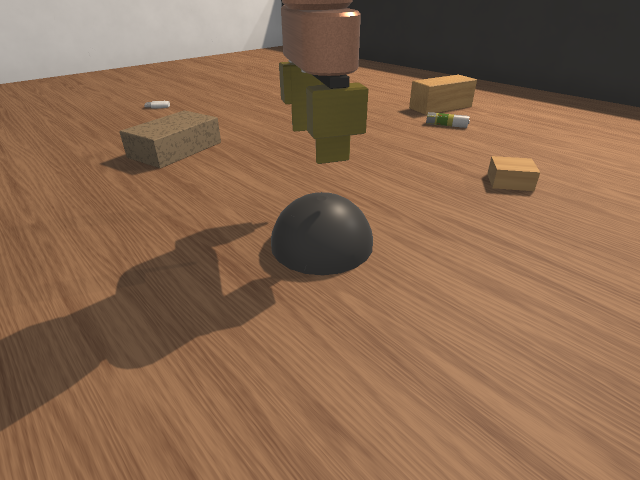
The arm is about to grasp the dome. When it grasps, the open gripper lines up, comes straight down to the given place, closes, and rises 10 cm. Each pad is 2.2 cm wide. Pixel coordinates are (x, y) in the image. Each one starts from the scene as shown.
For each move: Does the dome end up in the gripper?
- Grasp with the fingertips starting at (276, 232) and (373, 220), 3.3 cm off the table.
No
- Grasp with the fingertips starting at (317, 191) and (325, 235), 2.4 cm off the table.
No
